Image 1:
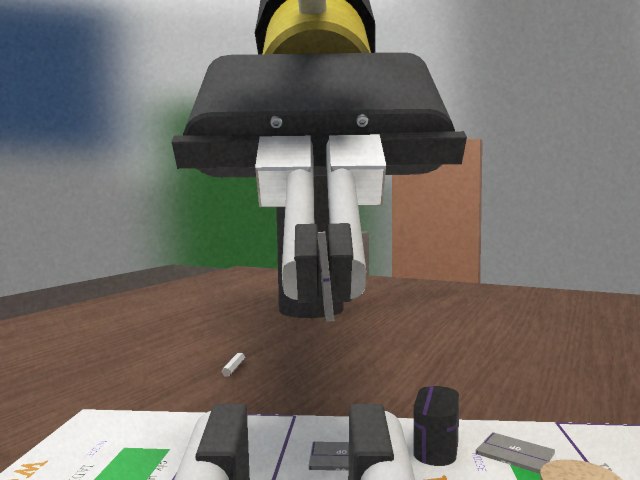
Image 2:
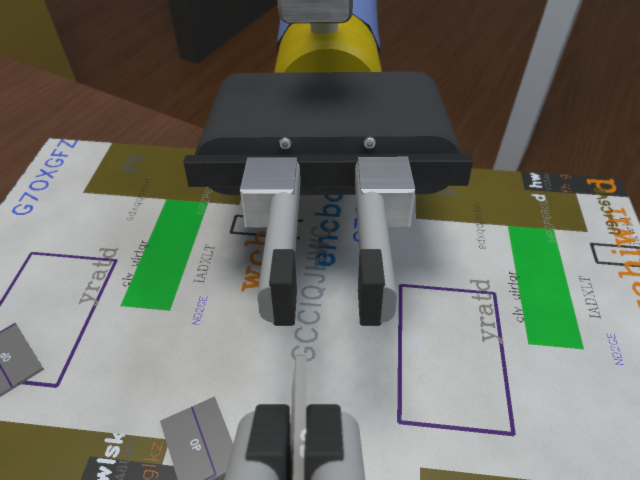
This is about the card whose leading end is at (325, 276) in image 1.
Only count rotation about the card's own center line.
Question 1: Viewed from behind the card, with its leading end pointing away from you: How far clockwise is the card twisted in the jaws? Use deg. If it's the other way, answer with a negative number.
5
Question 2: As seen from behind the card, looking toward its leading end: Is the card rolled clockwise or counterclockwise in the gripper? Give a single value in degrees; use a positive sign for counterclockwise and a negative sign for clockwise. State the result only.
-5
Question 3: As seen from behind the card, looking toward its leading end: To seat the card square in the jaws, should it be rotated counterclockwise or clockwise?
counterclockwise
